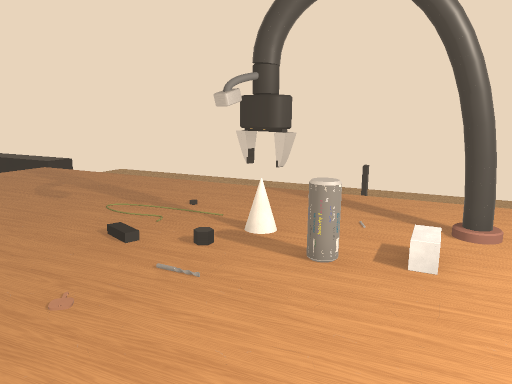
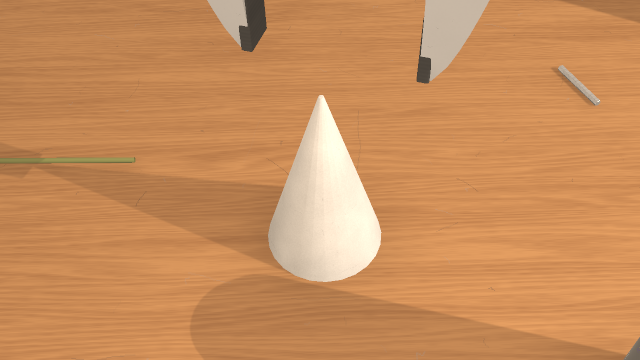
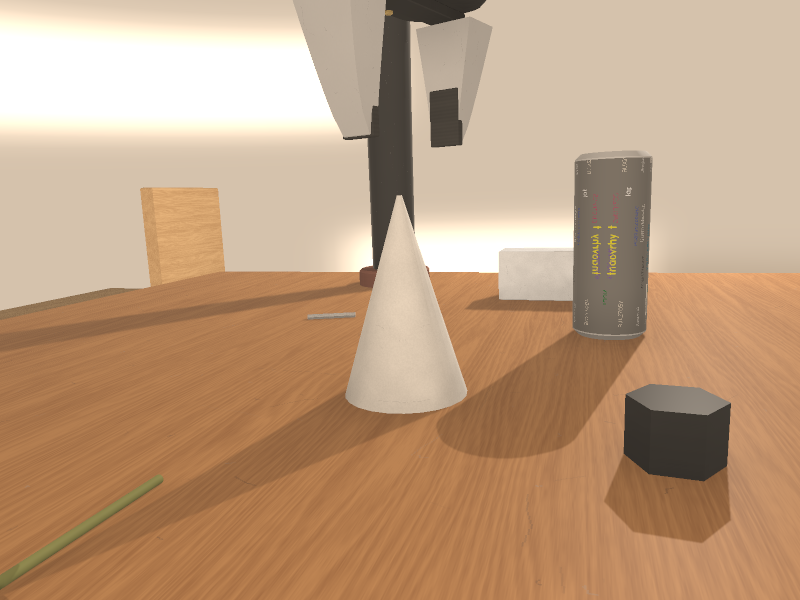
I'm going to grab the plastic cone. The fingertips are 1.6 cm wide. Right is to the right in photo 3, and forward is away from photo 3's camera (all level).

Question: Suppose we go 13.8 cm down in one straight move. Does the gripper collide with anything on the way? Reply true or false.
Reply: true
